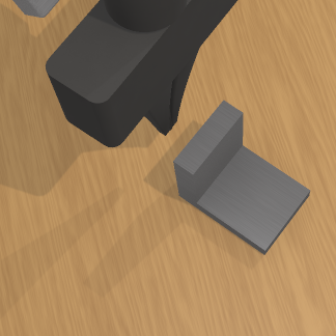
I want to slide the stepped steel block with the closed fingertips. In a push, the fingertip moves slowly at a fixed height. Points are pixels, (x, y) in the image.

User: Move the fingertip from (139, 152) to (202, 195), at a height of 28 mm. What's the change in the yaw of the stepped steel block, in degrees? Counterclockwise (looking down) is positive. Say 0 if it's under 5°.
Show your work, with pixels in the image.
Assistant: In the image, it goes mostly right.
The center of mass is at (226, 172).
The push's line passes below the center of mass.
Pushing right, below the center of mass, turns it counterclockwise.
Answer: 28
